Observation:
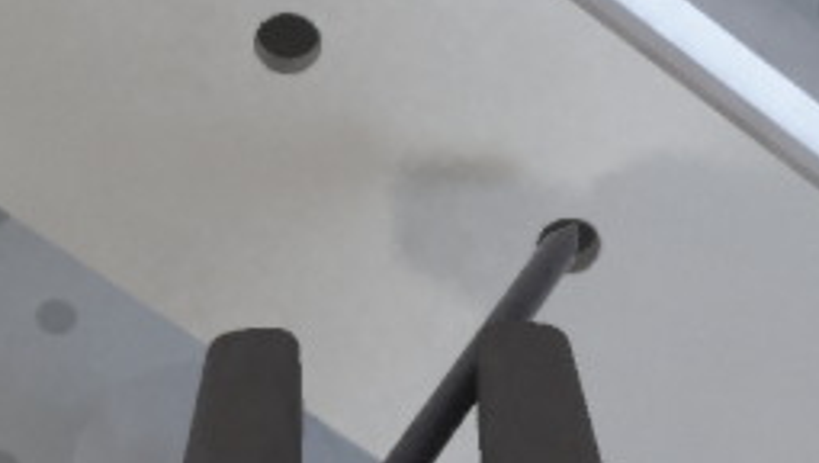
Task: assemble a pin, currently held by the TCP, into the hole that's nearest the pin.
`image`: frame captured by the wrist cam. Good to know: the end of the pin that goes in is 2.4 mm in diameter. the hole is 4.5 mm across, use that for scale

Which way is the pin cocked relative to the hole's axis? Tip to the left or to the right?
right

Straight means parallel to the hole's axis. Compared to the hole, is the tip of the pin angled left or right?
Right.

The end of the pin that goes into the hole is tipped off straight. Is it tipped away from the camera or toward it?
away

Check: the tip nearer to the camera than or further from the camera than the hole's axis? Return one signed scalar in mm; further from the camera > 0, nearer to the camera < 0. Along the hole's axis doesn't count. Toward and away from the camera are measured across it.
-6.5

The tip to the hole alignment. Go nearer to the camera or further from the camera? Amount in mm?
6.5 mm further

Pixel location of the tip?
(576, 225)

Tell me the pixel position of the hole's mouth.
(568, 247)

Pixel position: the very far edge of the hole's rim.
(572, 274)

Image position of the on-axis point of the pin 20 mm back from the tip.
(473, 370)

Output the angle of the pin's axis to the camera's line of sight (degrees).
31

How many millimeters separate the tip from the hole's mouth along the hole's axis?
8.7 mm

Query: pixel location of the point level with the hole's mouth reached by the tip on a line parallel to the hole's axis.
(566, 163)

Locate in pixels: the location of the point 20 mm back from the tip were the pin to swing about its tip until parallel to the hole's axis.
(603, 390)
